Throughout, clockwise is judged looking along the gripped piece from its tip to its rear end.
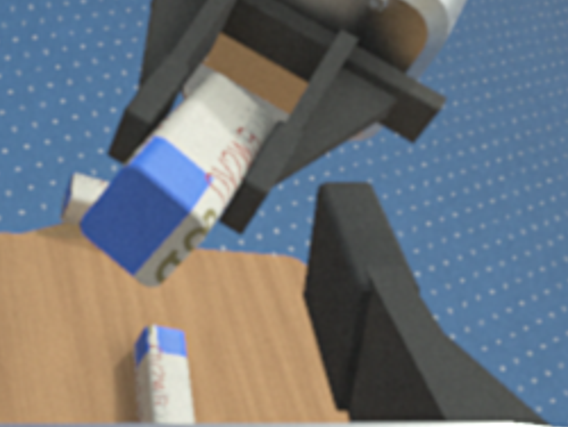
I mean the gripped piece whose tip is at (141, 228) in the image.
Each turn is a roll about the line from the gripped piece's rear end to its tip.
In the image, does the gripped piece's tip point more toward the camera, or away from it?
Toward
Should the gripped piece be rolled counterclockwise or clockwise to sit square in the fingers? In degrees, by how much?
10° counterclockwise
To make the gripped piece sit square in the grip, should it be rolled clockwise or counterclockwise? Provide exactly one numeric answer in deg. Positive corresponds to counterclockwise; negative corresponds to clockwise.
10
